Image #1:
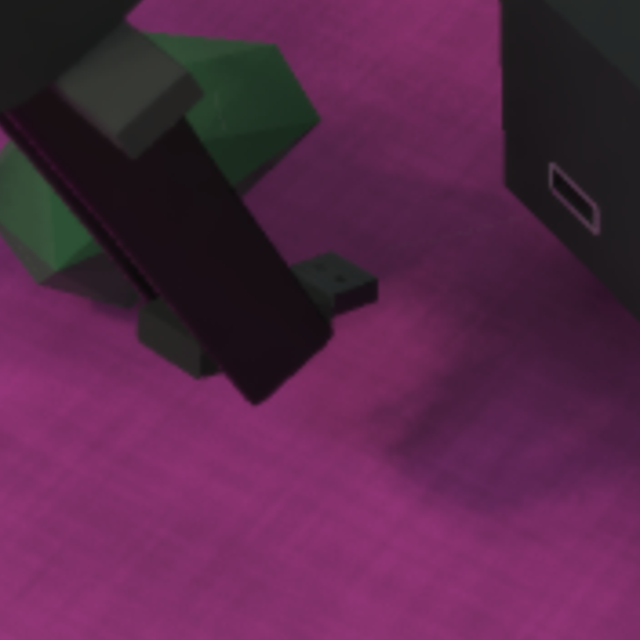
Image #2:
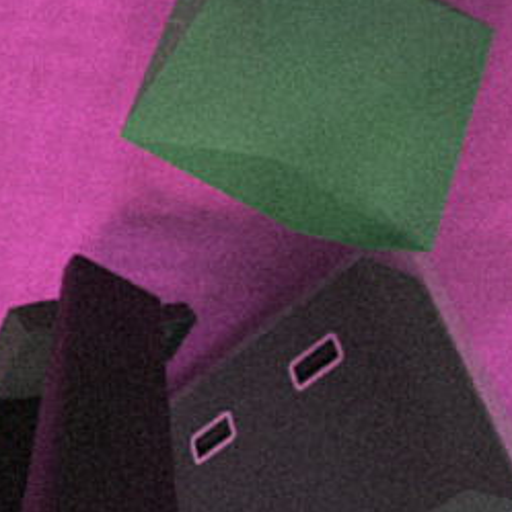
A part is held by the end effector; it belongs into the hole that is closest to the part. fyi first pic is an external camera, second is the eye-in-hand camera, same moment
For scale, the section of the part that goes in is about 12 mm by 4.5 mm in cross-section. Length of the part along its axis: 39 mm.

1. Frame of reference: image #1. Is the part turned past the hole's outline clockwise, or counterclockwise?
counterclockwise
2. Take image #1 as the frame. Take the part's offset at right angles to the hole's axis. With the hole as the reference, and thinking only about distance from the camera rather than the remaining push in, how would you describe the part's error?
Closer to the camera than the target
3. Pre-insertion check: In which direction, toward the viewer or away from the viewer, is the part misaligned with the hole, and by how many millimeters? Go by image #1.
Toward the viewer, 2.7 mm
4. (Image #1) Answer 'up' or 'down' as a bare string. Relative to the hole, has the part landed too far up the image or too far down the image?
up
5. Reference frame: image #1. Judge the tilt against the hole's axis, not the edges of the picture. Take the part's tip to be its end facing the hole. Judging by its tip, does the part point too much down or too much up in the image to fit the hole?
down
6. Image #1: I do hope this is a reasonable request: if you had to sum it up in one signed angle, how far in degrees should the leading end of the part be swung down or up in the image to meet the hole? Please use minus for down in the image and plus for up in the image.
+5.2°
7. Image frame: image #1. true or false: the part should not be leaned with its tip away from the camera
true
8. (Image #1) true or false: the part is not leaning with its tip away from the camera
false
